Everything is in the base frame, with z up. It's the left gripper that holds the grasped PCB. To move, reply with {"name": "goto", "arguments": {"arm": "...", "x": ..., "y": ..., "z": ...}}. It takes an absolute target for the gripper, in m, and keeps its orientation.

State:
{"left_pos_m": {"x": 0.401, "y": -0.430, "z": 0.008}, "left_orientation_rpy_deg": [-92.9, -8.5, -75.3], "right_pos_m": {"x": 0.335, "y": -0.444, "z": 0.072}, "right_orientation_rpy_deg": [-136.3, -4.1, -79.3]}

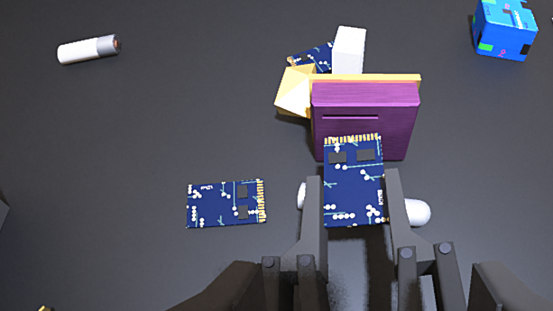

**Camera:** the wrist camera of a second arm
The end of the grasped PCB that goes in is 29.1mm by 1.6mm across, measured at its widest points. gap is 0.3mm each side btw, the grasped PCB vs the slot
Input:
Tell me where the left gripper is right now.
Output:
{"x": 0.401, "y": -0.430, "z": 0.008}
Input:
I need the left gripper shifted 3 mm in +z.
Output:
{"name": "goto", "arguments": {"arm": "left", "x": 0.401, "y": -0.430, "z": 0.011}}
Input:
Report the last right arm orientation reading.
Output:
[-136.3, -4.1, -79.3]
